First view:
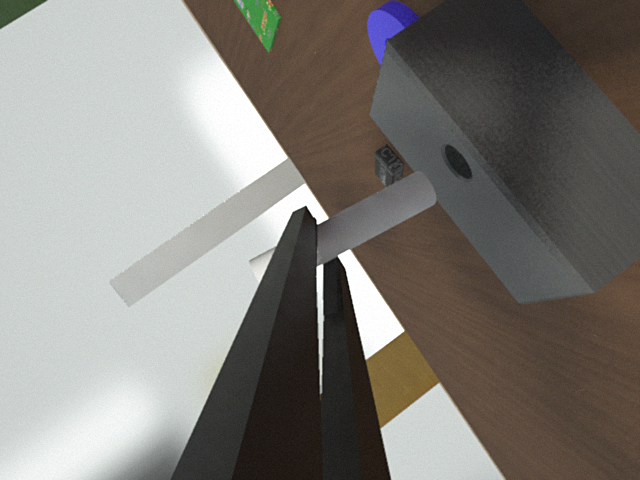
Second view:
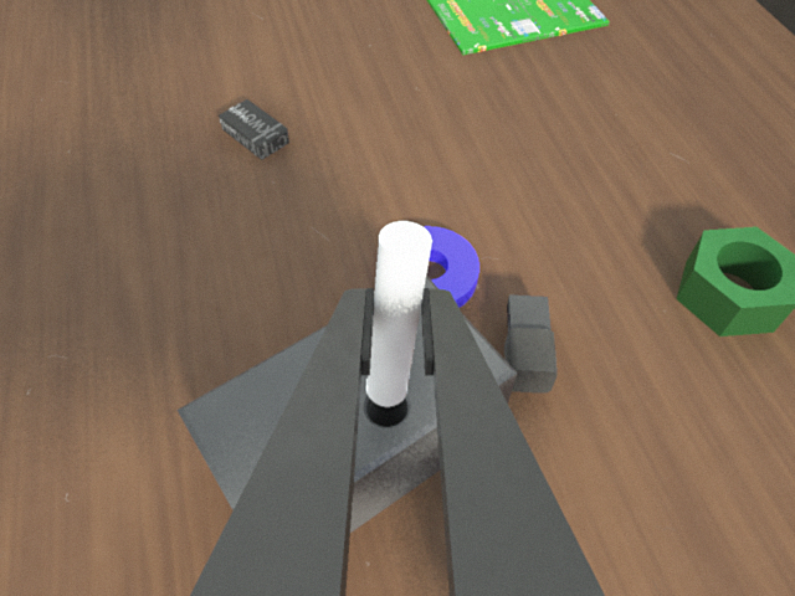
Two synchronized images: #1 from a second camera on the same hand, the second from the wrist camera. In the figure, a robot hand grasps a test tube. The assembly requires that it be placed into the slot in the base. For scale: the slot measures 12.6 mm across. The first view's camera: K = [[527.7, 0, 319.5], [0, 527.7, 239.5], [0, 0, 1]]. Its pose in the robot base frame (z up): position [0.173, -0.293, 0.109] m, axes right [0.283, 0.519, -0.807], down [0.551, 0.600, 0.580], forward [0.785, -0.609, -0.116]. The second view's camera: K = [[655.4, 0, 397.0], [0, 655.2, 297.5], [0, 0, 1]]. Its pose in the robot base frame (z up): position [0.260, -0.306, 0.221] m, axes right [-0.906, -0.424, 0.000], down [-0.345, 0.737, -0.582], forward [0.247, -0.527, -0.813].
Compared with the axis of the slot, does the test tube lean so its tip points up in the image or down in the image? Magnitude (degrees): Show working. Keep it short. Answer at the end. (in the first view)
Tip at (427, 186)
50 mm back along its center line: (281, 264)
If it were straight, that would be at (293, 284)
The difference has a component of 22.9 px up in the image
At about 3.38 px/mm, that's 22.9 / 3.38 = 6.8 mm
Its rear end leans asin(6.8 / 50) = 8° that way, so its tip points down in the image
So: 8 degrees down

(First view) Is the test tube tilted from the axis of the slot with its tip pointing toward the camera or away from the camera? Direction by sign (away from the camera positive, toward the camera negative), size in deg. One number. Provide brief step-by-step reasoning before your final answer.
If it were straight, the test tube would be seen about 71° from end-on
It's seen about 75° from end-on
Its rear end leans 75 - 71 = 4° away from the camera, so its tip points toward the camera
So: -4

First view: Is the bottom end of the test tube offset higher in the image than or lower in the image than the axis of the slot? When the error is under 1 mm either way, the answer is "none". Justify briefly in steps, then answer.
Tip at (427, 186), slot at (456, 163)
Gap along the axis ≈ 12.1 mm
Pushed straight in, it lands at (458, 164)
Its miss has a component of 1.9 px down in the image
Scale that way ≈ 3.26 px/mm
Offset = 1.9 / 3.26 = 0.6 mm
So: none

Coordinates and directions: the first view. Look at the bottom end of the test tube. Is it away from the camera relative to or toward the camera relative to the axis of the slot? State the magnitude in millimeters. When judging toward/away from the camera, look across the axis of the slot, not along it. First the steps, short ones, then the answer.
The first view: tip at (427, 186), slot at (456, 163)
The second view: tip at (386, 391), slot at (387, 406)
Let g be the gap along the axis, d the offset away from the first view's camera, and s the offset downward in the first view
s ≈ 0.6 mm
In the first view it looks 10.7 mm out along the axis: 0.92 g + 0.39 d = 10.7
In the second view it looks 4.3 mm out along the axis: 0.44 g + 0.8 d - 0.41 s = 4.3
Solving: g = 12.0 mm, d = -0.9 mm
So: 0.9 mm toward

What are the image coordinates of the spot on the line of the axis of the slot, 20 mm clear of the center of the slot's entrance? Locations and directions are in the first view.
(405, 200)

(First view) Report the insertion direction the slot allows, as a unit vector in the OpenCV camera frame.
[0.81, -0.58, 0.12]

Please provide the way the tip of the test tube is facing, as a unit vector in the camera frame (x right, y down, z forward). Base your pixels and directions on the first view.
[0.88, -0.47, 0.04]

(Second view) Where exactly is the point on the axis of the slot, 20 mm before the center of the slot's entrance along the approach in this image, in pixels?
(386, 373)

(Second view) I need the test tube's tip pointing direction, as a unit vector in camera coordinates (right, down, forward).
[-0.08, 0.68, 0.73]

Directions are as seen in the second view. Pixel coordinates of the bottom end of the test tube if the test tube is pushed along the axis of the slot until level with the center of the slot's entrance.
(387, 410)
